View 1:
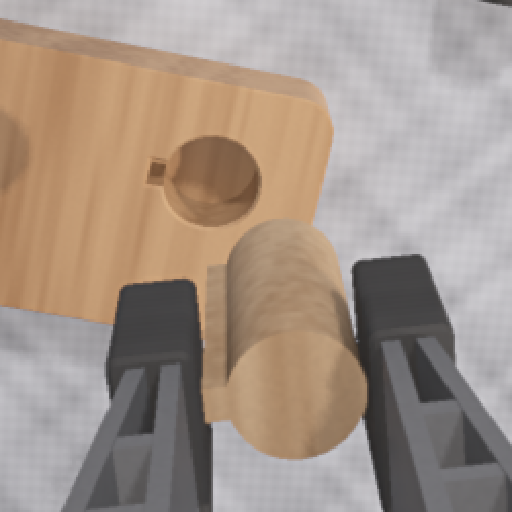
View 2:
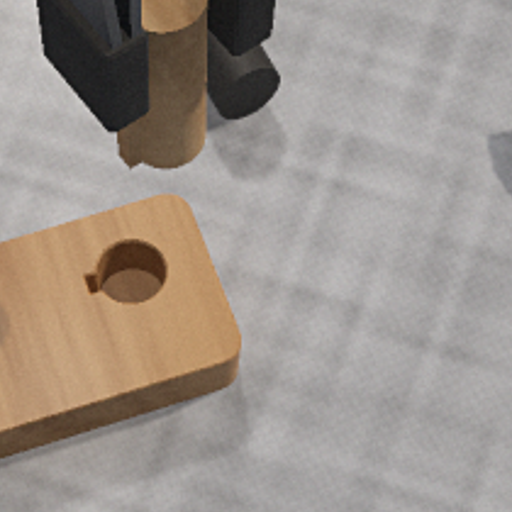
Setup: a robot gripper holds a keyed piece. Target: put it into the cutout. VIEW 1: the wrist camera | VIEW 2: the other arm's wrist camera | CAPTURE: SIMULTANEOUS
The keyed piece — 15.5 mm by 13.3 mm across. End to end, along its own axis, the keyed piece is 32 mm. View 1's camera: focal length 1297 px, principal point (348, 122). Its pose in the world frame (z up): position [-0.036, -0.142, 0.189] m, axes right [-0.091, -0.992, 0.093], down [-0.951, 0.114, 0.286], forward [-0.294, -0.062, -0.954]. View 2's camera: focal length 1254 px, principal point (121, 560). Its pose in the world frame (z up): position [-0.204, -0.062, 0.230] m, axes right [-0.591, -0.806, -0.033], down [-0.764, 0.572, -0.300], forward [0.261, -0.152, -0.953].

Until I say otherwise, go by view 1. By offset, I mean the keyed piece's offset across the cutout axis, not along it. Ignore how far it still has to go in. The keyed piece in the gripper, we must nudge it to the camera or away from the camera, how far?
Away from the camera, 1 mm.

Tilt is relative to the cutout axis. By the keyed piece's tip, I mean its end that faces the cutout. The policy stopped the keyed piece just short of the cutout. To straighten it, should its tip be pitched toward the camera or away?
Its tip should be pitched toward the camera.

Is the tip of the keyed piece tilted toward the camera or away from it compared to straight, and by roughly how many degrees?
Away from the camera, 1.8°

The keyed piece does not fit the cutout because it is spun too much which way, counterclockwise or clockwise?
counterclockwise

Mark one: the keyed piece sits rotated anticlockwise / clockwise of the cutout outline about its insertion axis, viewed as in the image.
anticlockwise
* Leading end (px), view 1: (282, 271)
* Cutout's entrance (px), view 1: (210, 183)
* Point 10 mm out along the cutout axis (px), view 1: (210, 207)
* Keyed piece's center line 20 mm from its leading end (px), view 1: (290, 342)
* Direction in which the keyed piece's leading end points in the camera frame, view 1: [-0.09, -0.26, 0.96]
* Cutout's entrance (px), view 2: (130, 271)
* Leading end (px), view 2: (166, 136)
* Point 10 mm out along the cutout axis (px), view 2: (129, 243)
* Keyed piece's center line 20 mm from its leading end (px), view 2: (164, 53)
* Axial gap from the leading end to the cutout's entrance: 35 mm
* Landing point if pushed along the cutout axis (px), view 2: (166, 246)
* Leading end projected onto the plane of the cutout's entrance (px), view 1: (272, 175)
